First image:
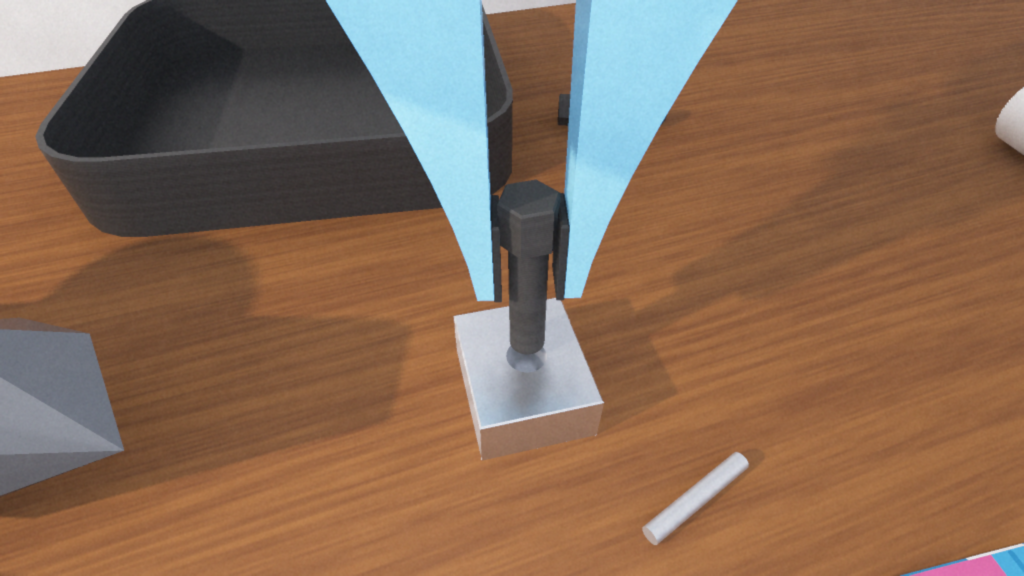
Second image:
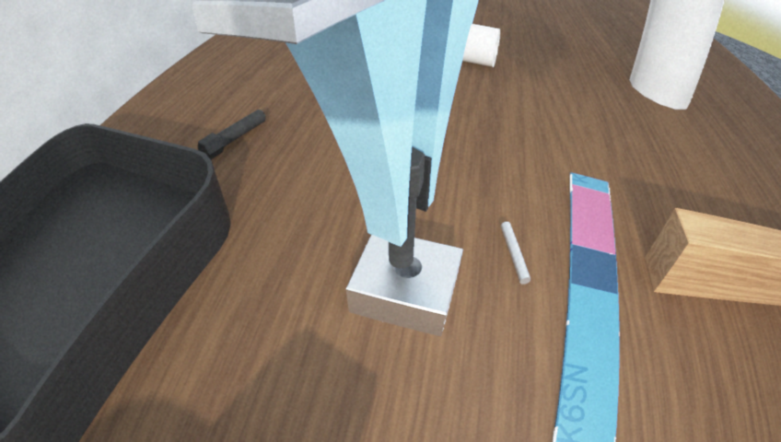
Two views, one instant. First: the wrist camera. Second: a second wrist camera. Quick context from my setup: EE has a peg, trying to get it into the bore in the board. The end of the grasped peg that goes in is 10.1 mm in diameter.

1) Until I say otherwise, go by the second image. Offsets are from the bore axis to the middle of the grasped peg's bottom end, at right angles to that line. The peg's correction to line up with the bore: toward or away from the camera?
Toward

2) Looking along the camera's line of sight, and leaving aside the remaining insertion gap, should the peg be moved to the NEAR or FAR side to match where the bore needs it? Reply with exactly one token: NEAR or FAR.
NEAR

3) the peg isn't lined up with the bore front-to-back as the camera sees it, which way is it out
back, away from the camera

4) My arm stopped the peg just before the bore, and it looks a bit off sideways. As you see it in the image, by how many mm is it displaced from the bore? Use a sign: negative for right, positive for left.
+2.9 mm
